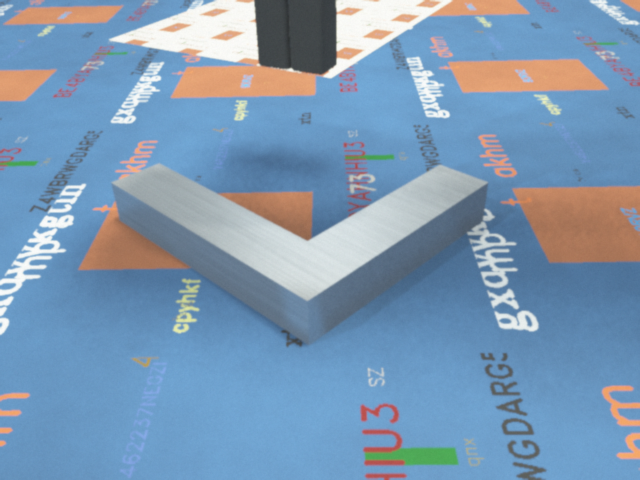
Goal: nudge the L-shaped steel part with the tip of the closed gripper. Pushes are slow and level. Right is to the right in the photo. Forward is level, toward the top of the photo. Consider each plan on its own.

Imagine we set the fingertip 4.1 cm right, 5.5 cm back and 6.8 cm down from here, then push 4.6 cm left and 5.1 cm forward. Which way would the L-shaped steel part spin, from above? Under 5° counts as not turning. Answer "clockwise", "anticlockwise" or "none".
anticlockwise

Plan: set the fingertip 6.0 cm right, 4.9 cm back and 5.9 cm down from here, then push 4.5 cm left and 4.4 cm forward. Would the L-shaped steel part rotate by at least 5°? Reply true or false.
true

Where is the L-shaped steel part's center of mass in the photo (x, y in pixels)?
(297, 236)

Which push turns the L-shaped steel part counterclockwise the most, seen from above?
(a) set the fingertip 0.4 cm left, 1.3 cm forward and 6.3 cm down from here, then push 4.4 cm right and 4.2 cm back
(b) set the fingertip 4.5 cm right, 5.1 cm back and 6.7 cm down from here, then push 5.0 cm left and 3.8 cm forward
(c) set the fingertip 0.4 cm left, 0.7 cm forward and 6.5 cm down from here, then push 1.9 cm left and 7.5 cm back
(c)

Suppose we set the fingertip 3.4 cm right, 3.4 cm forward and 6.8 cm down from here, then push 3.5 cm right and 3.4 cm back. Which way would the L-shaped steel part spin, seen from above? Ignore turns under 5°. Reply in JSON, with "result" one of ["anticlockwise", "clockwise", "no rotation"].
{"result": "clockwise"}

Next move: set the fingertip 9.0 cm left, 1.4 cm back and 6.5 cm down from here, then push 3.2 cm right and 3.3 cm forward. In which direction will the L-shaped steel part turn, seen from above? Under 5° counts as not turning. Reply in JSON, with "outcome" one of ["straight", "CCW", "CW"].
{"outcome": "CW"}

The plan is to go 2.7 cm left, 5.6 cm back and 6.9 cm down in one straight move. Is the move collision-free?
No.

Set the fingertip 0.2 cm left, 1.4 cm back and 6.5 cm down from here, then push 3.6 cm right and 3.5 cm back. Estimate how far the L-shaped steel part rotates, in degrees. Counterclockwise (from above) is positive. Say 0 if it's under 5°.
0

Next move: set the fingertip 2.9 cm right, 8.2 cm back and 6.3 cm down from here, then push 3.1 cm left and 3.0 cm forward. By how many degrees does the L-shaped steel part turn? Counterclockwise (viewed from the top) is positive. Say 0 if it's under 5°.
-18

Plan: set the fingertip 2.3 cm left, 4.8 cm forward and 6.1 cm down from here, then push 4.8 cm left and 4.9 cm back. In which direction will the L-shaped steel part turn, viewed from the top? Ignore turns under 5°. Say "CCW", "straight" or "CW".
CCW

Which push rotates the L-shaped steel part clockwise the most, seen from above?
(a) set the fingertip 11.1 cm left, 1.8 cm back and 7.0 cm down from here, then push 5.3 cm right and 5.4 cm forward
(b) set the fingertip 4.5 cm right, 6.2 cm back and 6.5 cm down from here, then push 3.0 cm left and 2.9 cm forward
(a)

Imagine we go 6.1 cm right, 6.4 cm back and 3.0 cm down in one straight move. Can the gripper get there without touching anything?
Yes.

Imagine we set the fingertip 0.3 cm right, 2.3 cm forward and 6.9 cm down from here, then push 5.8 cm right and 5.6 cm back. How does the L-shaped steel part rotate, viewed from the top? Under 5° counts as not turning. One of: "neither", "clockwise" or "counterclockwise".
clockwise
